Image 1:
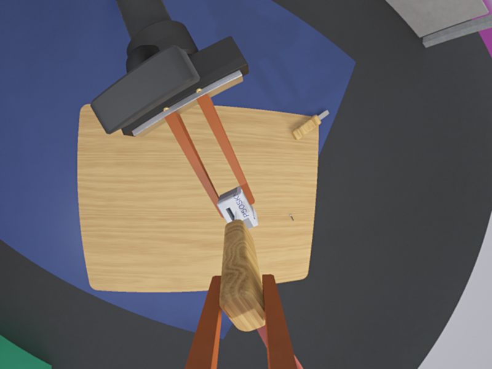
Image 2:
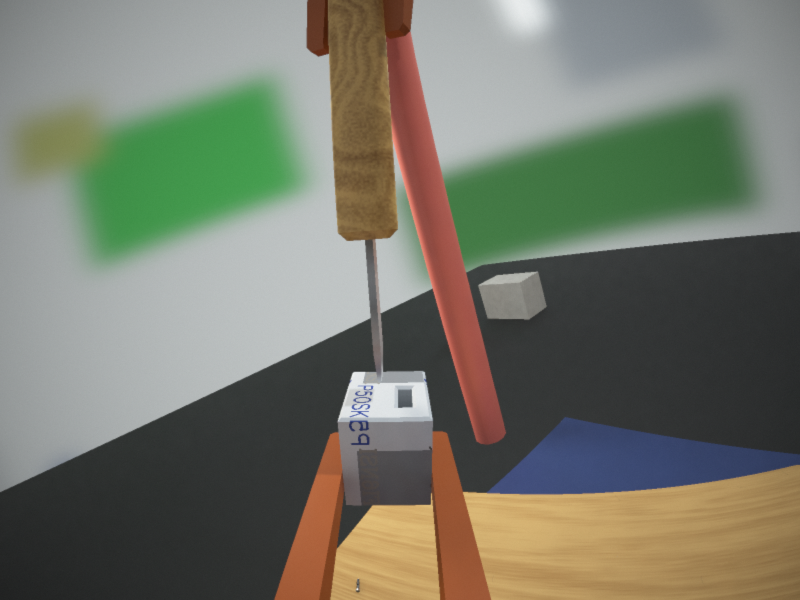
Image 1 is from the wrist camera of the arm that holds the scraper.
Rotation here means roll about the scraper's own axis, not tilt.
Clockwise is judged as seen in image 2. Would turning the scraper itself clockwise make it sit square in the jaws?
Yes

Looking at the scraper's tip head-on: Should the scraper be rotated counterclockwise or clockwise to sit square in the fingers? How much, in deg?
Counterclockwise, 24.2°

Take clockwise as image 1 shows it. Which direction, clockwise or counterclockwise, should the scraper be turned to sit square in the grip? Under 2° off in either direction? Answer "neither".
Clockwise

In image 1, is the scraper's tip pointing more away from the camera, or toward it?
Away
